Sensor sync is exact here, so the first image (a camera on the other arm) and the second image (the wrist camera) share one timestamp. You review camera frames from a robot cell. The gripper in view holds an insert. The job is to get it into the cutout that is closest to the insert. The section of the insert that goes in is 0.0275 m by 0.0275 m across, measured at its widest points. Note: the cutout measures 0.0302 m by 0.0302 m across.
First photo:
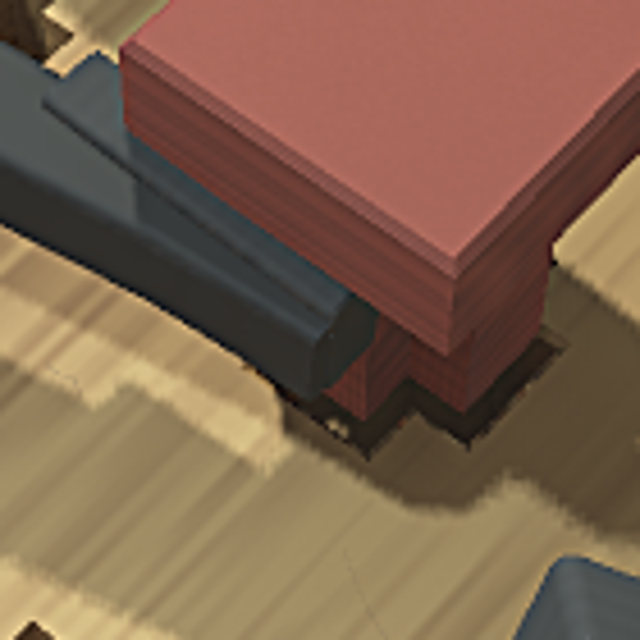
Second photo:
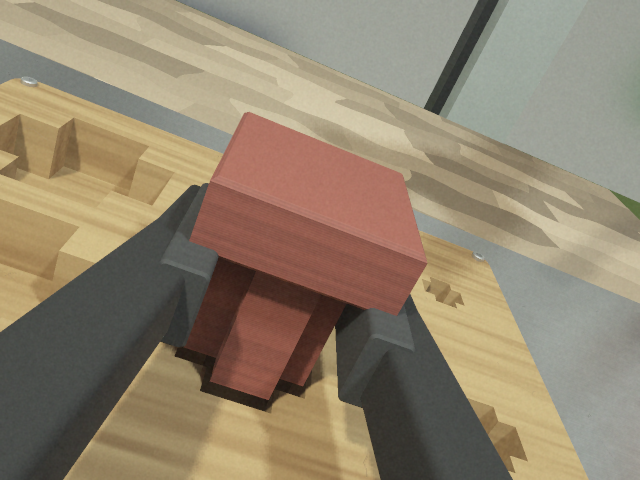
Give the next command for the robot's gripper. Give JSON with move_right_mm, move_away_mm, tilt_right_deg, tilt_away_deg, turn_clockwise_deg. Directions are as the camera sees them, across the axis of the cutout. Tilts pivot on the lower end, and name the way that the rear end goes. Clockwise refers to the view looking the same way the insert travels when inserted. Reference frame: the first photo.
{"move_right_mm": 0.3, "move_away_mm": -0.5, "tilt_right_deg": 0, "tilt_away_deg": 0, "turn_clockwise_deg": 0}
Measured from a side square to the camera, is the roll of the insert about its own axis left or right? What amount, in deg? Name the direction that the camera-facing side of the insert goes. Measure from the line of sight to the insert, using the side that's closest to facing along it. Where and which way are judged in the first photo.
35.3° left
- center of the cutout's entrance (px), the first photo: (401, 314)
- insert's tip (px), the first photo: (398, 301)
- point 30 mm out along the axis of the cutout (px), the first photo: (414, 144)
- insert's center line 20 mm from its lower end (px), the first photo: (407, 190)
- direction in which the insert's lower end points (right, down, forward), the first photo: [0.00, 0.48, 0.88]
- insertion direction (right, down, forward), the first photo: [0.00, 0.48, 0.88]
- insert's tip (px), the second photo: (248, 348)
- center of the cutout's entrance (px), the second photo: (247, 352)
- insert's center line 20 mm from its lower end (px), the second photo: (279, 279)
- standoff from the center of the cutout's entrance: 2 mm
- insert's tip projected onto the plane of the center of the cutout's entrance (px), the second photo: (245, 353)
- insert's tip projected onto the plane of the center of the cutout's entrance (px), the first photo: (398, 310)
